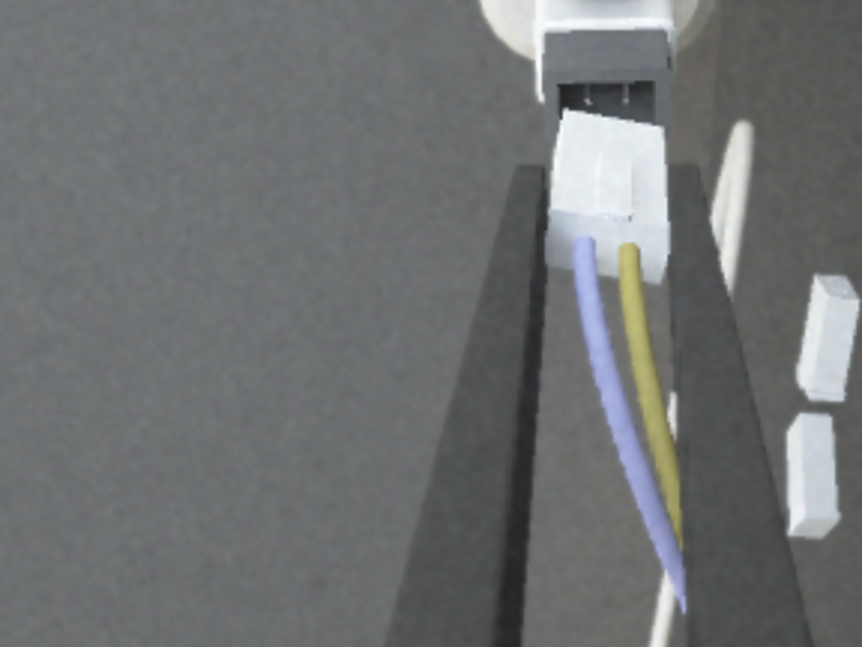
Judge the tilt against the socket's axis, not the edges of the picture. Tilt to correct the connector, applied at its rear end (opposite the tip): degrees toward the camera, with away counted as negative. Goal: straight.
-4°

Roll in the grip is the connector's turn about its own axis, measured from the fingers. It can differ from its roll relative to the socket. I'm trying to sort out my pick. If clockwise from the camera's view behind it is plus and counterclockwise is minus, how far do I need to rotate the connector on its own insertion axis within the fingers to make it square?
-13°

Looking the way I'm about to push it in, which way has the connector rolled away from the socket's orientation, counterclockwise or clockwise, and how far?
Clockwise, 13°.
